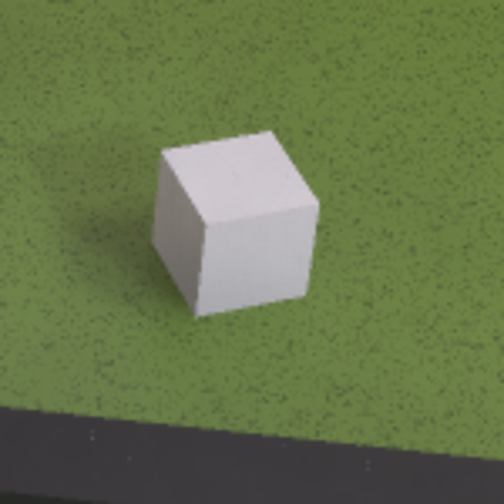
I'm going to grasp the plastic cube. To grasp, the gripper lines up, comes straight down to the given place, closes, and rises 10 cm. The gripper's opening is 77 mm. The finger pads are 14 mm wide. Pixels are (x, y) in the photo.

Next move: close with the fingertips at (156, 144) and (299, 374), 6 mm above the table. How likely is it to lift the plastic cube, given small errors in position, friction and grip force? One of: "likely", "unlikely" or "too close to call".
likely
